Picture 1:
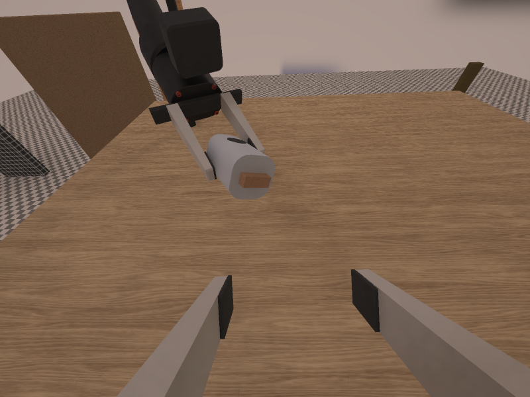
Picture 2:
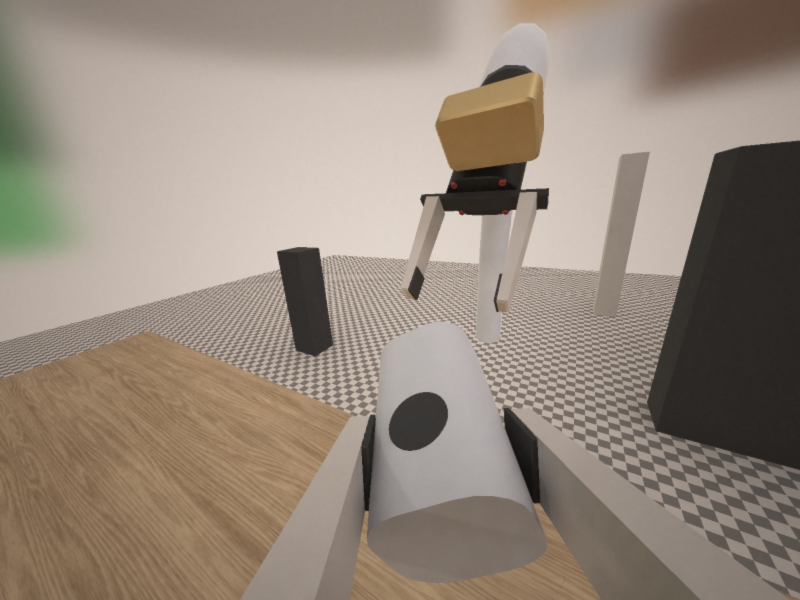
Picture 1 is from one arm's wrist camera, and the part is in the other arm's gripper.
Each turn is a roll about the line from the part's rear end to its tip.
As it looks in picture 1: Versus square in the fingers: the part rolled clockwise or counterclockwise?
clockwise
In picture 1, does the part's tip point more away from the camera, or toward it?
toward
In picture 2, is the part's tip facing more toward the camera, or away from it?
away
